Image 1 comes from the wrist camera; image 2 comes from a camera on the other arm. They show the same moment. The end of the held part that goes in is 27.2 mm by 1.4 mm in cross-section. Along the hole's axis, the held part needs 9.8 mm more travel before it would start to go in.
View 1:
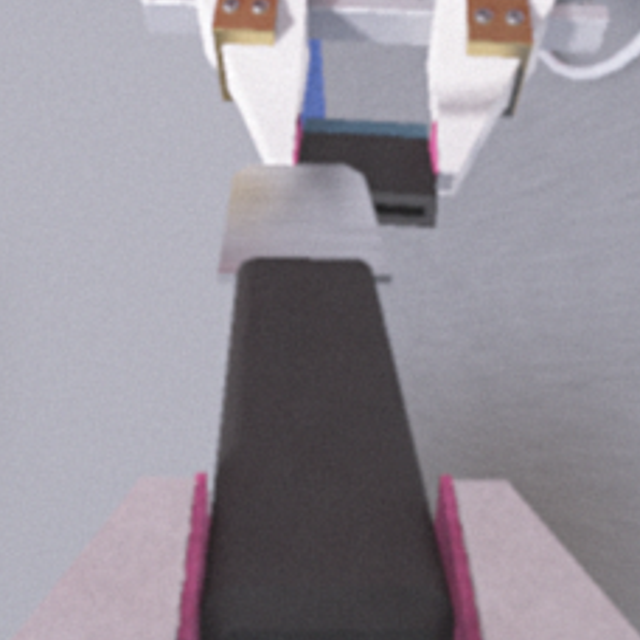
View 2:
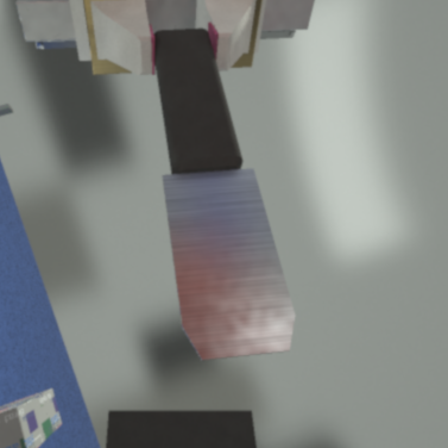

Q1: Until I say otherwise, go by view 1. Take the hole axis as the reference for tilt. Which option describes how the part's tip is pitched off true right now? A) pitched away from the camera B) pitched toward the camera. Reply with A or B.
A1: A

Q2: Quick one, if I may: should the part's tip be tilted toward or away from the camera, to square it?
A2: Toward

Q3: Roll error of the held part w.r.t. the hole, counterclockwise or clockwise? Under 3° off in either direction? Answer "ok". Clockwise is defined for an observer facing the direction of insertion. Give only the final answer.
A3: ok

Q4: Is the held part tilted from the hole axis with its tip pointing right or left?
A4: Left

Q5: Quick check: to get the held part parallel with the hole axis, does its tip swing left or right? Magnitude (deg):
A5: 6° right

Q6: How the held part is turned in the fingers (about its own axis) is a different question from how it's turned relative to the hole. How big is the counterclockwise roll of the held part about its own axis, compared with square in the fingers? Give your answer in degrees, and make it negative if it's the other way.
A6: 0

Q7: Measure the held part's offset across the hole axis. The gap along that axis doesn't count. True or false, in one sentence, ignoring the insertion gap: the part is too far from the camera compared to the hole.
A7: False, it is not too far from the camera.

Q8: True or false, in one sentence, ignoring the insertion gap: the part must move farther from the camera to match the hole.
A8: True, it must move farther from the camera.
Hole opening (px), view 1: (363, 208)
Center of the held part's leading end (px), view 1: (297, 165)
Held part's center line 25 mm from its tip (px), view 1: (300, 209)
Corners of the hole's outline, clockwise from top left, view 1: (301, 198), (426, 206), (425, 217), (301, 209)
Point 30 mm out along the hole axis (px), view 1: (361, 282)
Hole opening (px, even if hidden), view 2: (179, 414)
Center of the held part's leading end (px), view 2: (245, 355)
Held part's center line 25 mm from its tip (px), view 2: (225, 258)
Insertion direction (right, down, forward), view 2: [0.00, 0.83, -0.56]
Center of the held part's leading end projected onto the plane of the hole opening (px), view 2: (251, 400)
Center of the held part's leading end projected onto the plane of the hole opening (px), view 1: (301, 147)

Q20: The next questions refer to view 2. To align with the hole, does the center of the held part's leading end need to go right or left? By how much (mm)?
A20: 16.5 mm left

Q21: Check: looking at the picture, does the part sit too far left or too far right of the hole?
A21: Too far right
